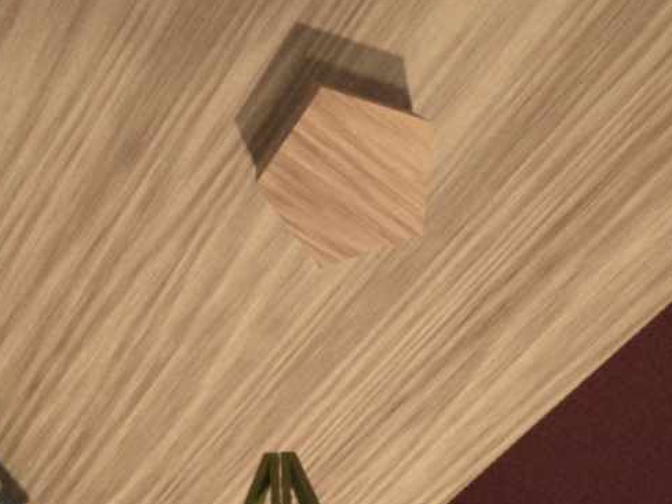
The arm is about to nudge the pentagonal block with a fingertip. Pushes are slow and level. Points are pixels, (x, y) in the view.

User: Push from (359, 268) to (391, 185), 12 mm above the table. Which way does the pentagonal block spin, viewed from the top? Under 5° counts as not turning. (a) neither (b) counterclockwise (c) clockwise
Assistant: b
